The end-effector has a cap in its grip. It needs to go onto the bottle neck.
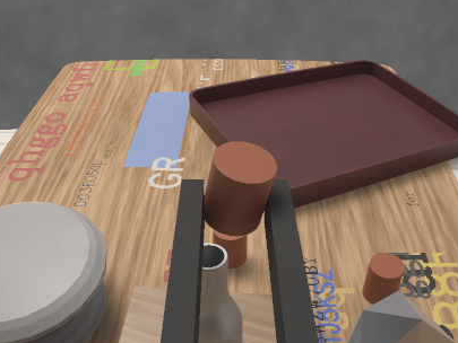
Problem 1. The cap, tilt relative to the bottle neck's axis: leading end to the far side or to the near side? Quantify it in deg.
far side, 6°
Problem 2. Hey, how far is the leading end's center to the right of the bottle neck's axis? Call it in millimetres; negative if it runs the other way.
6
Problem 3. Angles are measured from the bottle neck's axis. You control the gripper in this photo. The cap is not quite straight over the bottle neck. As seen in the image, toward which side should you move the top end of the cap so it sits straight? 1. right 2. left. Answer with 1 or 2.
2
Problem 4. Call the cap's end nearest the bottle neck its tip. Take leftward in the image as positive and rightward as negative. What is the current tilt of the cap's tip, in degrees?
10°
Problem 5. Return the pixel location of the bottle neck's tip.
(208, 256)
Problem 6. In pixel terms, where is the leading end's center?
(231, 214)
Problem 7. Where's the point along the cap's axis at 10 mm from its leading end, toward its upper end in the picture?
(238, 186)
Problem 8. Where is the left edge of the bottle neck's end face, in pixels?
(188, 256)
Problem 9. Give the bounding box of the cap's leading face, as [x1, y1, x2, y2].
[201, 194, 260, 236]
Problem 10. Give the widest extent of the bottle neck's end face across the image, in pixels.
40 px
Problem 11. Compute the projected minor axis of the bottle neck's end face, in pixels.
27 px
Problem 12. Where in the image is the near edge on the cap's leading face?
(231, 236)
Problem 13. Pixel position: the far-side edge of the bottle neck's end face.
(208, 242)
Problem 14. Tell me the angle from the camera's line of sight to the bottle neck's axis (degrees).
46°
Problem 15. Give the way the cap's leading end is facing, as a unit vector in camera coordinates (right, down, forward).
[-0.17, 0.72, 0.67]
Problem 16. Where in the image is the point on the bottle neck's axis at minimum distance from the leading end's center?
(206, 213)
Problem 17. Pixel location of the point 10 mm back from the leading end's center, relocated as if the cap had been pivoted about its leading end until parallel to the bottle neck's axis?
(231, 183)
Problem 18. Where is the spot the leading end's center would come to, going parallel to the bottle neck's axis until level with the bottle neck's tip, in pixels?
(231, 257)
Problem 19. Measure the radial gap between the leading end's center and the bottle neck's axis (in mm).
6 mm
